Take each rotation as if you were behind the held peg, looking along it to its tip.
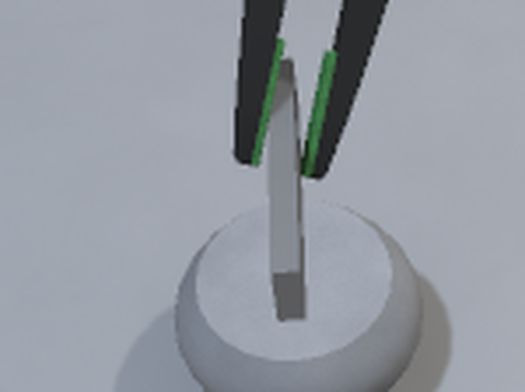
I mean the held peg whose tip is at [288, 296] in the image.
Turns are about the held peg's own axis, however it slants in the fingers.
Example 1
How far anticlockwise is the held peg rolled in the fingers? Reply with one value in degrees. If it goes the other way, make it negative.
-23
